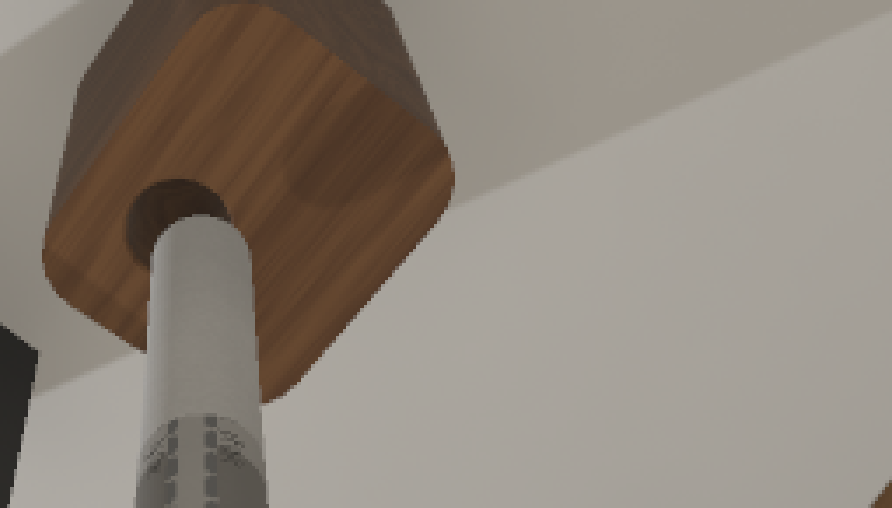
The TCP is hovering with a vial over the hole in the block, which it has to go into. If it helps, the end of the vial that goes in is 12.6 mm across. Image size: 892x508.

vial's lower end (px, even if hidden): (201, 259)
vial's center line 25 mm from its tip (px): (201, 348)
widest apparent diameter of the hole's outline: 105 px
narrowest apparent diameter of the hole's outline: 99 px
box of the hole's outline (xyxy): [127, 180, 231, 279]
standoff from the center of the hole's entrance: 8 mm
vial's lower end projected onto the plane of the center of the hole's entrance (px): (201, 234)
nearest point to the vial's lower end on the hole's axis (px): (178, 255)
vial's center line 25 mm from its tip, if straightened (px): (201, 348)
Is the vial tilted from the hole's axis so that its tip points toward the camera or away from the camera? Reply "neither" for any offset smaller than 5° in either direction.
neither
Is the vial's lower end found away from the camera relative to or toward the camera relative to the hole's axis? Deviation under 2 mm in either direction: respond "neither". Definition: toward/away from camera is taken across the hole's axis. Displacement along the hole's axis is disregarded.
neither
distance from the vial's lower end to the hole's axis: 3 mm
